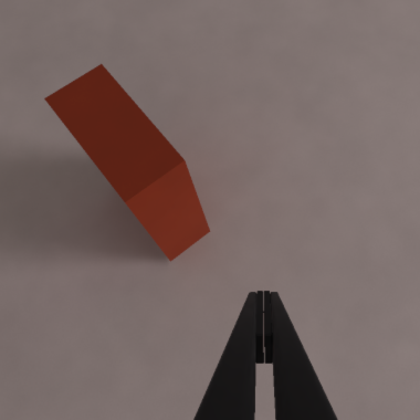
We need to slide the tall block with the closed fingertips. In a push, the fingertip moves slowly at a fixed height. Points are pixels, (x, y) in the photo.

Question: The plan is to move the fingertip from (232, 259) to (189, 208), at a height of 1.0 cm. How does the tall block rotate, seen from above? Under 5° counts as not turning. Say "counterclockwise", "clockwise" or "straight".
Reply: counterclockwise
